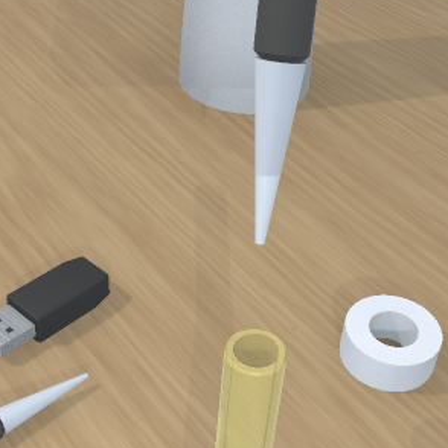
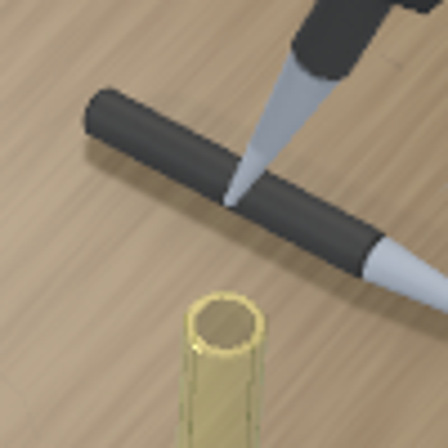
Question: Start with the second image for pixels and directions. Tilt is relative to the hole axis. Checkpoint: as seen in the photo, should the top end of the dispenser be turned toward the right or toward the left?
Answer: left
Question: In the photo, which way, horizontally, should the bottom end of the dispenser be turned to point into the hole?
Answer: Right
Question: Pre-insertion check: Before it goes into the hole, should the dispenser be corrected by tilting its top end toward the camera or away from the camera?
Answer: Its top end should be tilted 6° toward the camera.
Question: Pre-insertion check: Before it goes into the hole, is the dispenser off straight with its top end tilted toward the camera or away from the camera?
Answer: Its top end is tilted 6° away from the camera.
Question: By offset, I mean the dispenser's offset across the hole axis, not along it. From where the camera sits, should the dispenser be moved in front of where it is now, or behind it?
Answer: in front
